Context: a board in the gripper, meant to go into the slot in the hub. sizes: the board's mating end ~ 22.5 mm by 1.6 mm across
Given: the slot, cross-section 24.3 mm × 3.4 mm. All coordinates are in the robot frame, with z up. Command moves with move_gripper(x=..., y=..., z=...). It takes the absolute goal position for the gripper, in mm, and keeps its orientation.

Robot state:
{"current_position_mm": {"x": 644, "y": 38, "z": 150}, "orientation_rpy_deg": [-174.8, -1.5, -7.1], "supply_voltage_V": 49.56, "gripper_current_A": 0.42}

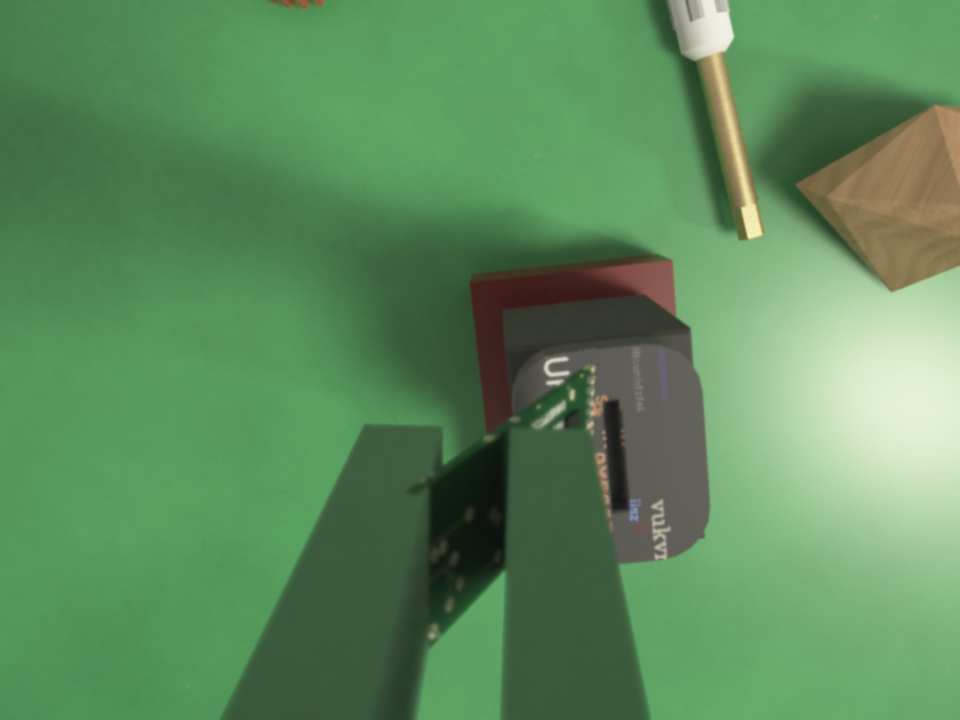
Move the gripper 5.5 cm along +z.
move_gripper(x=644, y=38, z=205)
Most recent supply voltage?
49.56 V
